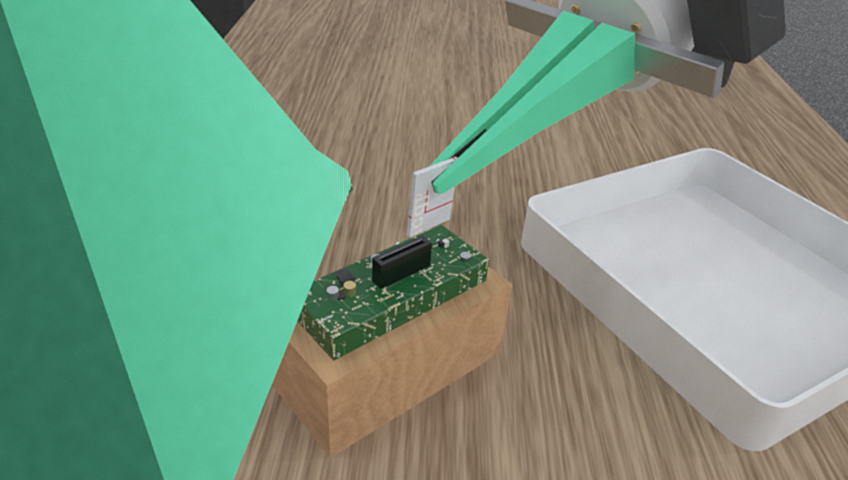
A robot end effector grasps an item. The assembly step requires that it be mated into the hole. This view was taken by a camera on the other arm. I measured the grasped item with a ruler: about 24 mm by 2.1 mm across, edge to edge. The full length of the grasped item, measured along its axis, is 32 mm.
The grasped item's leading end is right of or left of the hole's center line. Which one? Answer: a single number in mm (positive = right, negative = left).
11
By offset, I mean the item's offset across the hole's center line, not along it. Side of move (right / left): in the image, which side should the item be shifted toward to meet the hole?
Left
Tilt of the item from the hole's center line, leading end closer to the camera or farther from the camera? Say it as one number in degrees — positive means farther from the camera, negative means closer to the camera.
0
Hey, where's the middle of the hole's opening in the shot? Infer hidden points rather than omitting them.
(402, 249)
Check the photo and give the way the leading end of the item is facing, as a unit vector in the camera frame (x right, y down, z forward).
[-0.10, 0.79, 0.60]
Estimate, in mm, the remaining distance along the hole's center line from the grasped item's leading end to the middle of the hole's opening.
11 mm
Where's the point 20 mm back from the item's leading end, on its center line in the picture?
(433, 189)
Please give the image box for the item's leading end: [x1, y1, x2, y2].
[406, 217, 449, 237]
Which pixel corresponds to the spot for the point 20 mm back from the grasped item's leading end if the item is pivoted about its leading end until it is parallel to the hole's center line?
(431, 189)
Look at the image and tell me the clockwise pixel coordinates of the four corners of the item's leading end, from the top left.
(406, 235), (446, 217), (449, 219), (409, 237)
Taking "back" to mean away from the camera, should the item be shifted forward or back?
forward
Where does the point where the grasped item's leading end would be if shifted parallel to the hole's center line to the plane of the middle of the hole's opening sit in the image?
(427, 246)
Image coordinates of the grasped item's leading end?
(428, 227)
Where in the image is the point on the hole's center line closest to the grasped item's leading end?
(403, 230)
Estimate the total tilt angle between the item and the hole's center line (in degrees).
2
